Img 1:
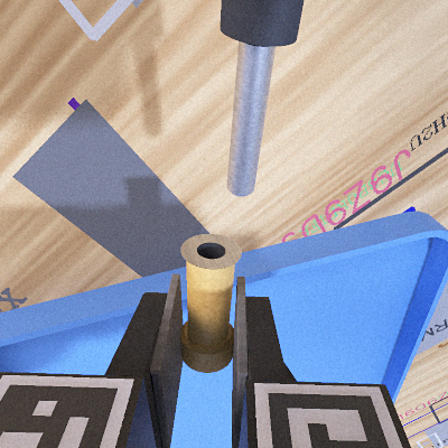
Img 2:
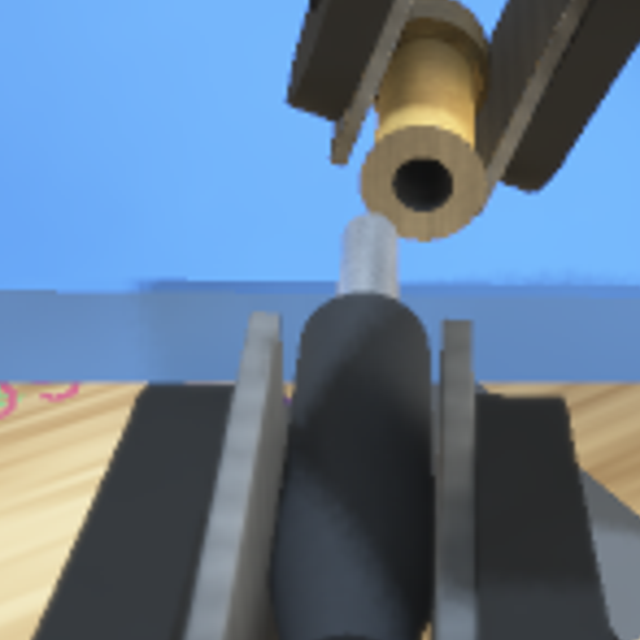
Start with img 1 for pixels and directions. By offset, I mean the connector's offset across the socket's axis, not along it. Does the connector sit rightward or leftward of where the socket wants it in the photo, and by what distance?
Rightward, 3.8 mm

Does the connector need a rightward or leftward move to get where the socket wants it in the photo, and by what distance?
Leftward, 3.8 mm

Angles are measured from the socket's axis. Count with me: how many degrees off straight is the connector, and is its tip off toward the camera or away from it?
6.5 degrees, away from the camera.

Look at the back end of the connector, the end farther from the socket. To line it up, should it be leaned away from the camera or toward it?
Away

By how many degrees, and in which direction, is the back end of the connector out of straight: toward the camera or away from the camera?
6.5°, toward the camera
